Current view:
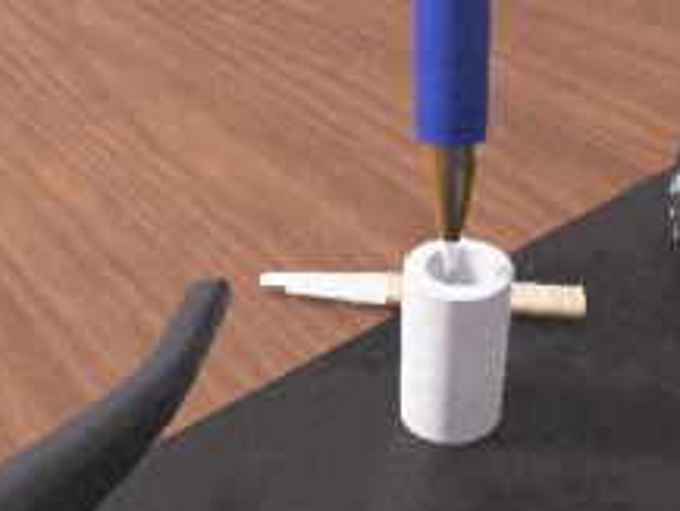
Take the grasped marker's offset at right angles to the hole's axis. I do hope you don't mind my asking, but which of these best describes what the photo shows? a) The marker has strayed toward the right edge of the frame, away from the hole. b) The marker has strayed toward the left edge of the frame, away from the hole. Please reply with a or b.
b
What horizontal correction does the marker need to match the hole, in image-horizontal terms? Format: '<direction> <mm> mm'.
right 1.4 mm
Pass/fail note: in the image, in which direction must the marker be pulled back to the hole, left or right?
Right
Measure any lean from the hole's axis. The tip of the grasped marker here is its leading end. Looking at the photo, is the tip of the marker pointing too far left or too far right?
It's pointing too far right.
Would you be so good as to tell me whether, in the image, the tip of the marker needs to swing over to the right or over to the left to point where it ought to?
It needs to swing 2.6° over to the left.
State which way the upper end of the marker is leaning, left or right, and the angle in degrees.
Left, 2.6 degrees
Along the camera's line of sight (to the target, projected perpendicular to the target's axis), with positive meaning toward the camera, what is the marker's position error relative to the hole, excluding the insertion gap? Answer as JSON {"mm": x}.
{"mm": 1.8}
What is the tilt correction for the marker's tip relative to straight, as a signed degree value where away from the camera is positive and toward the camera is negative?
+10.0°
